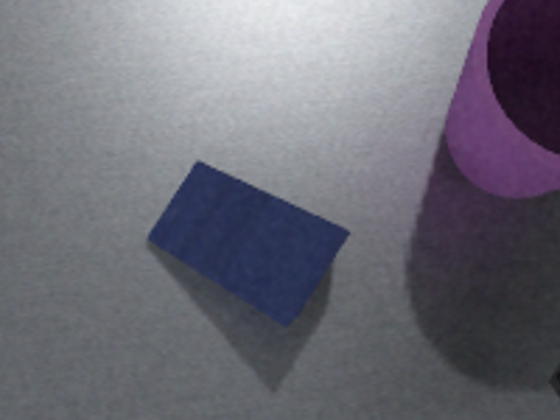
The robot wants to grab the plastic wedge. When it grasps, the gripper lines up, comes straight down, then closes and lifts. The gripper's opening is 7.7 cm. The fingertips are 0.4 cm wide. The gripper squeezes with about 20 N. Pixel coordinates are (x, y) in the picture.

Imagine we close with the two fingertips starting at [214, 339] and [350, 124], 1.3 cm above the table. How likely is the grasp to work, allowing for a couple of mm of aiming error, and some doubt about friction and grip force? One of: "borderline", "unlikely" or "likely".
likely
